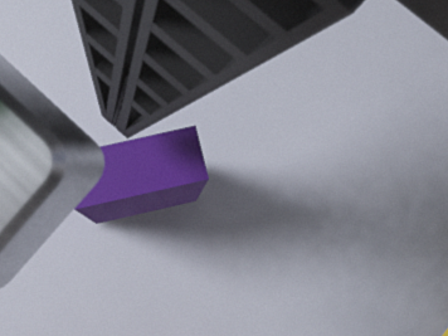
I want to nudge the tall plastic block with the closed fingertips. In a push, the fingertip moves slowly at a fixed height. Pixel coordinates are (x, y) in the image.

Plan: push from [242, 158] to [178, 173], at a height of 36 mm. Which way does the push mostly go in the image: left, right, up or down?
left

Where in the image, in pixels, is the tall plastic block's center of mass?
[139, 181]

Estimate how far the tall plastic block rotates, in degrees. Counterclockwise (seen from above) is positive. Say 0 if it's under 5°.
0
